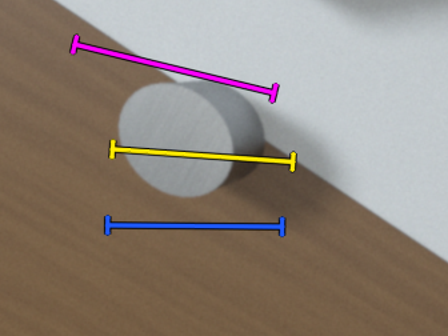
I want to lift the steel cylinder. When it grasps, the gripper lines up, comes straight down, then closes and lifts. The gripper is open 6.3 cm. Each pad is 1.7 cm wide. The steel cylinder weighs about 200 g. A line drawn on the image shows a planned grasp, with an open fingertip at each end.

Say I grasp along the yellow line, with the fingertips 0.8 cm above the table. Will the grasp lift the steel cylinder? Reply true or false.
true
